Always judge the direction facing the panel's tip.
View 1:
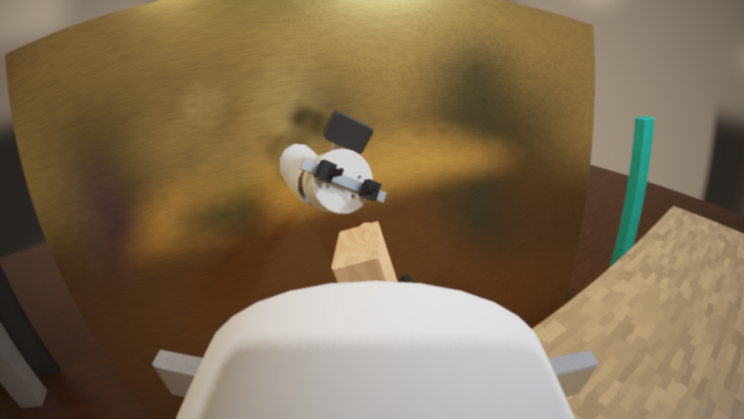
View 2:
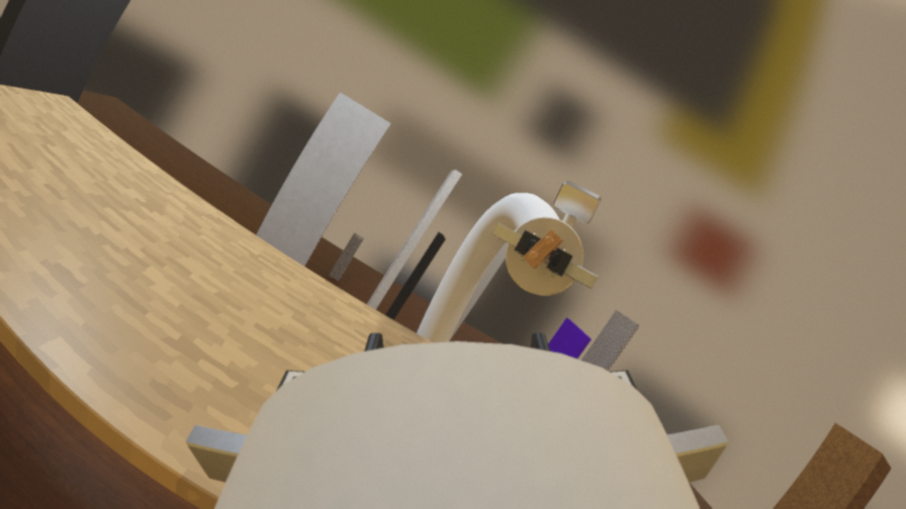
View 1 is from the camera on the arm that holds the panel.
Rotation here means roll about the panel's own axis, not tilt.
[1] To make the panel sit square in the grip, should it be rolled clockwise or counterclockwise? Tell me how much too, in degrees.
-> 17° counterclockwise

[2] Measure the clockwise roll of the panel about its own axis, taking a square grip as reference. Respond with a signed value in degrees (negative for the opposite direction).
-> 17

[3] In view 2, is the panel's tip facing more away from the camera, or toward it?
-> Toward
